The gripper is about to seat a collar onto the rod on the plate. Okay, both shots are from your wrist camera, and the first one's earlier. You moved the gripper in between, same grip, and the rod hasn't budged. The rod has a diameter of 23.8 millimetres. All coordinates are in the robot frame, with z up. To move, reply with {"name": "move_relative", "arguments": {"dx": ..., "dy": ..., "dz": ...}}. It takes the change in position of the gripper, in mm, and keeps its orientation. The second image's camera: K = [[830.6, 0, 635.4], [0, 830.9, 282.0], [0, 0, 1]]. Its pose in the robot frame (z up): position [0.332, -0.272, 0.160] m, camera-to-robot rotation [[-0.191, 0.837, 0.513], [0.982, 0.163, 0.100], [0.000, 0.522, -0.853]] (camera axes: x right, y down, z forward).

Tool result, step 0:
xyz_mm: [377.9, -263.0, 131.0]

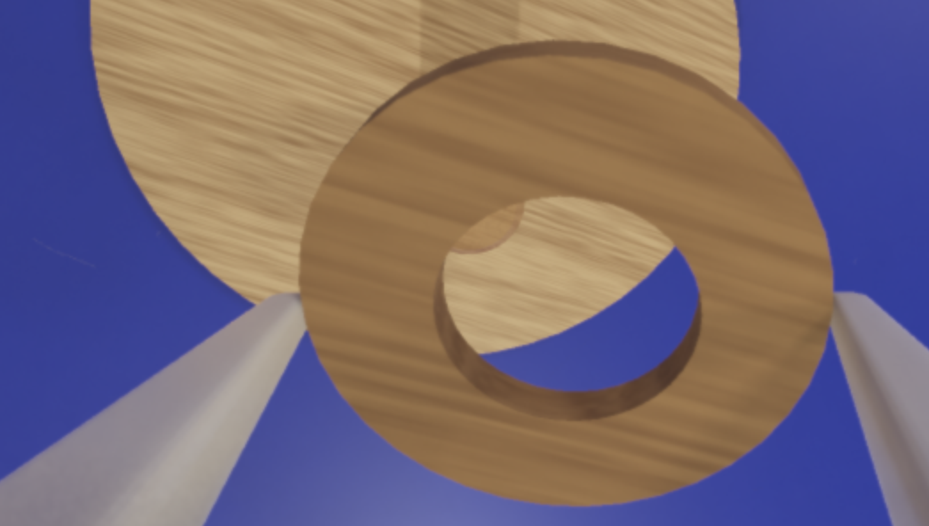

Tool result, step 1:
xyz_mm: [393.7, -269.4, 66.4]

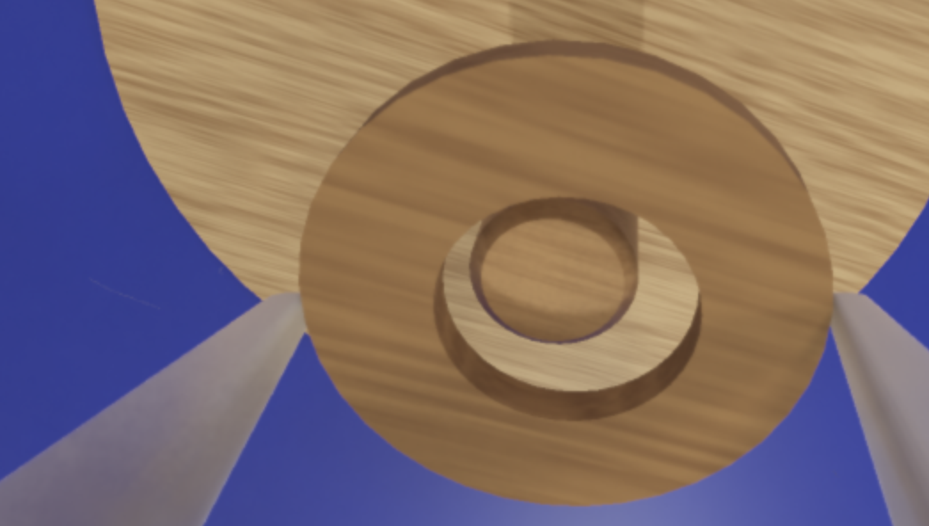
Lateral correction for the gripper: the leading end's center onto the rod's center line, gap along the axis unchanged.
{"name": "move_relative", "arguments": {"dx": -0.2, "dy": -2.7, "dz": 0.0}}
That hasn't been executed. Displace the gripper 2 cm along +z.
{"name": "move_relative", "arguments": {"dx": 0.0, "dy": 0.0, "dz": 20.0}}
